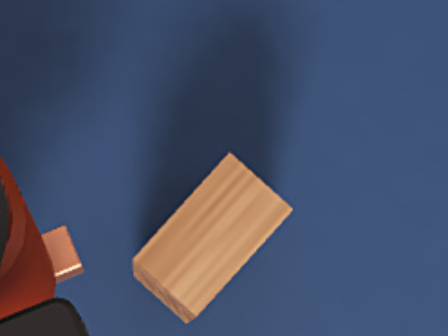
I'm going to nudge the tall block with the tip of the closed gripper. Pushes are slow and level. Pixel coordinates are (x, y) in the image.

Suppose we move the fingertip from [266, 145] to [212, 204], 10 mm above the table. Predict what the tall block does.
It slides, and turns counterclockwise by about 10° (seen from above).
